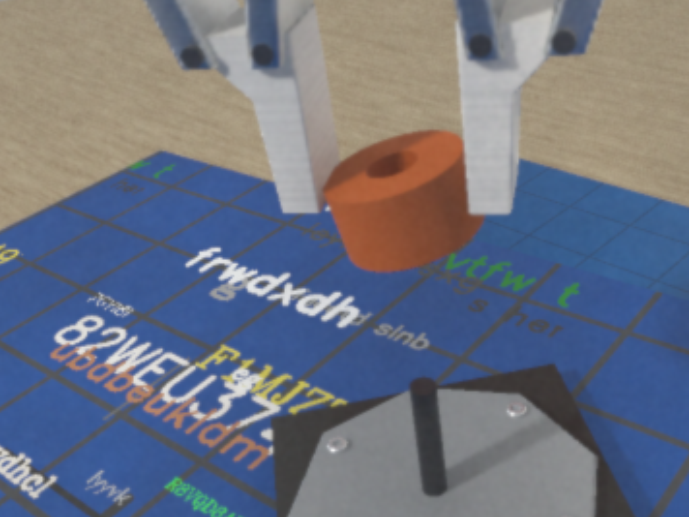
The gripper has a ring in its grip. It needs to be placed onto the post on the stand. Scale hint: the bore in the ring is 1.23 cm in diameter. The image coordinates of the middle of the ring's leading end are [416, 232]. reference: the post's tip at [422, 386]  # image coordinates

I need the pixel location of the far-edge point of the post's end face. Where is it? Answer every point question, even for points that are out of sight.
[421, 377]

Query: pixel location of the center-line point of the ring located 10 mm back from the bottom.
[402, 194]

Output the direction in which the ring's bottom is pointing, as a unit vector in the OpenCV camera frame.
[0.31, 0.85, 0.43]

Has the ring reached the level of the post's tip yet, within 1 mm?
no

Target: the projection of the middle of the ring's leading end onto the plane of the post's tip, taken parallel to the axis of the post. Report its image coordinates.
[430, 360]

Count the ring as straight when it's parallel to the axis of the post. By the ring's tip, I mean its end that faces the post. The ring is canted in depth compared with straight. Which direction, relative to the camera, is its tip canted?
Toward the camera

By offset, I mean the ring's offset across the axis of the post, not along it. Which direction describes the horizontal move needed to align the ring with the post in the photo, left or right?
Left

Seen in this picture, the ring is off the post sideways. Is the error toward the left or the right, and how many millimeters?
Toward the right, 3 mm

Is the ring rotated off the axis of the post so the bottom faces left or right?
right

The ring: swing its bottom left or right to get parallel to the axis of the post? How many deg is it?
12° left

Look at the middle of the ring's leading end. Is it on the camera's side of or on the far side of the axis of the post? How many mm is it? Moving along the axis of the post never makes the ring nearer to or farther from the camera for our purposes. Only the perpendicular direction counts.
9 mm to the far side

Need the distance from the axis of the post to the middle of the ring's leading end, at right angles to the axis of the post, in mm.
10
